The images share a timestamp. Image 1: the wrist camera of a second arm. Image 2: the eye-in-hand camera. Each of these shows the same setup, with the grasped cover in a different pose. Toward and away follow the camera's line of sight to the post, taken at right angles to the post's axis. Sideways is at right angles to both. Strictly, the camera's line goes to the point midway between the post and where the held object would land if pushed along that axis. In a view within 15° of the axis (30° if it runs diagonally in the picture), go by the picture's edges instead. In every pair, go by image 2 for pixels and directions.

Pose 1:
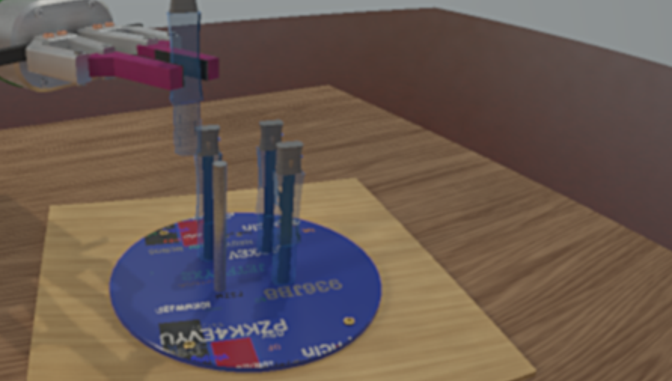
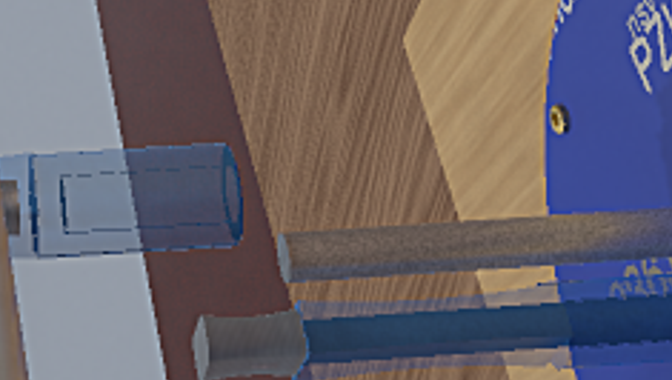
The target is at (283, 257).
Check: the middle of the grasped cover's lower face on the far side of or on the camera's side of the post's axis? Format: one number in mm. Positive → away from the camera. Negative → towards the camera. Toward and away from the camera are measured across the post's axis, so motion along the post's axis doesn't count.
-12.9

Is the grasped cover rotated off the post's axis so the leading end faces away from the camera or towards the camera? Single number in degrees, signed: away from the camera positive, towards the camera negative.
0

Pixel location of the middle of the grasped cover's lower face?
(231, 193)

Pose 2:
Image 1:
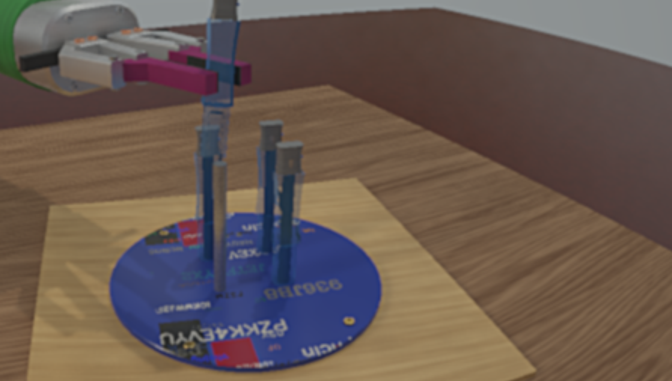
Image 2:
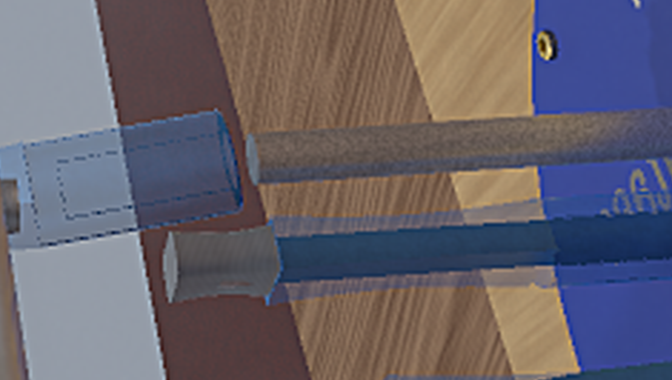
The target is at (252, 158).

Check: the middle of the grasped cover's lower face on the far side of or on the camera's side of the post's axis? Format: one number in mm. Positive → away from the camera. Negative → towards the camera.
-3.3

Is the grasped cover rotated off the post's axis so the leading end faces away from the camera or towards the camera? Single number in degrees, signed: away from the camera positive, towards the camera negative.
-4

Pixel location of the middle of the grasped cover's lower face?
(229, 160)

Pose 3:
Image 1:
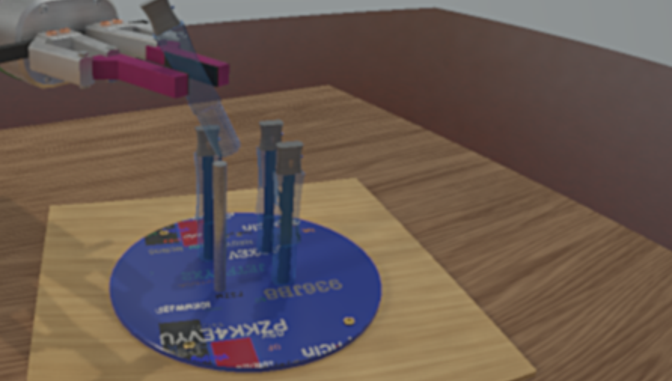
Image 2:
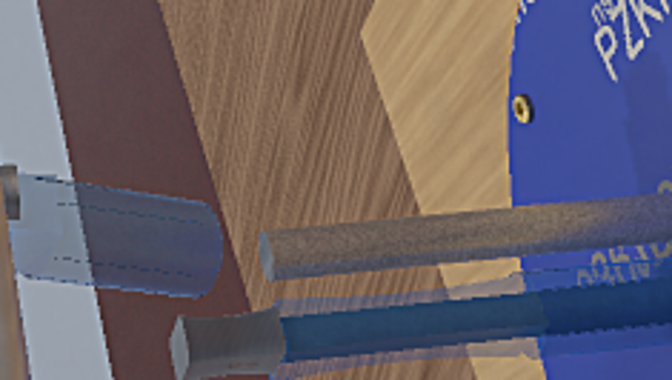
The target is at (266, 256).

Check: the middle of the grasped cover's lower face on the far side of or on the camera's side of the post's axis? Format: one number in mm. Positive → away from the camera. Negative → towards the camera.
4.4

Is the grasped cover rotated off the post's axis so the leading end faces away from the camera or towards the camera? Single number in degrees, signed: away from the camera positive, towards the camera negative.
22

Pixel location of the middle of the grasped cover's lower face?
(197, 249)
